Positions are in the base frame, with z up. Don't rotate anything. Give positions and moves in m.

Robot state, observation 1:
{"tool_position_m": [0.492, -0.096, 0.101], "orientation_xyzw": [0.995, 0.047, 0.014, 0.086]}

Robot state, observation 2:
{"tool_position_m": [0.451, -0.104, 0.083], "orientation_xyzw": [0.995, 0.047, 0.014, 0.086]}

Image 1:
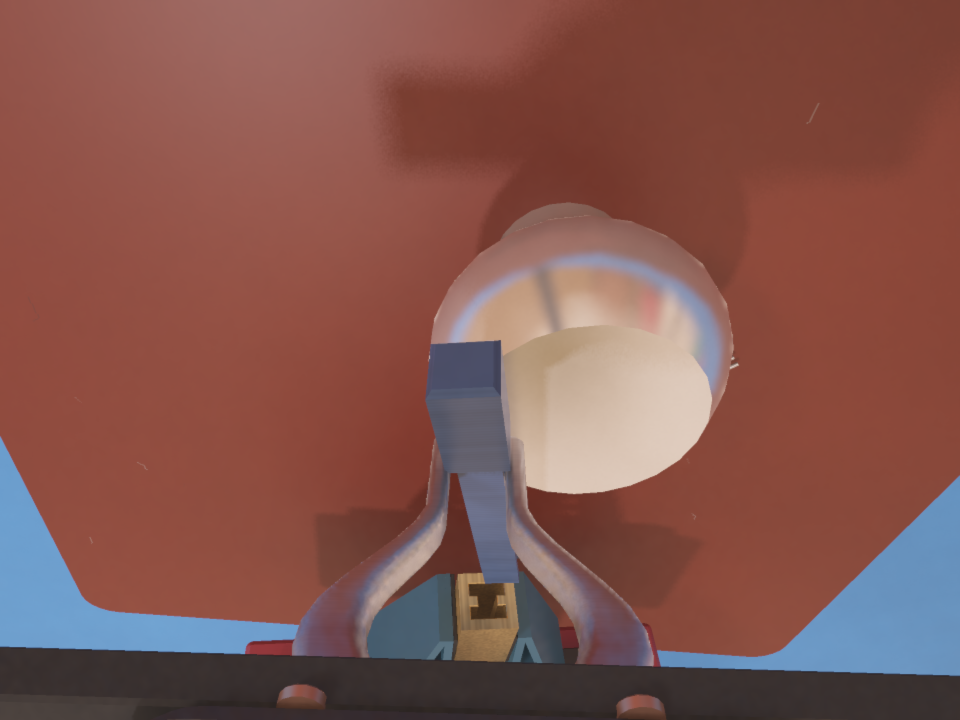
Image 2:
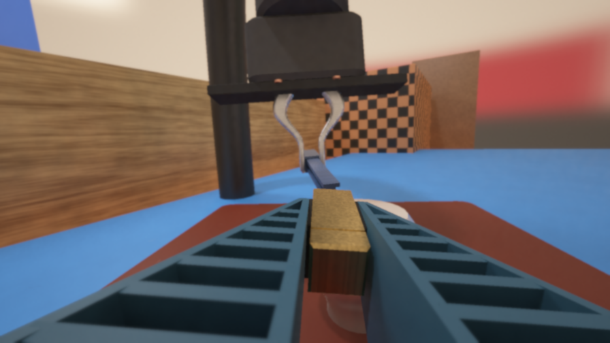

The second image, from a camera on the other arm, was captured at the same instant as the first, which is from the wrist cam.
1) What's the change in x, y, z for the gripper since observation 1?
[-0.041, -0.008, -0.018]
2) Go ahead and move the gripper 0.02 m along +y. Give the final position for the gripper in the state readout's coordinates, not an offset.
[0.451, -0.084, 0.083]
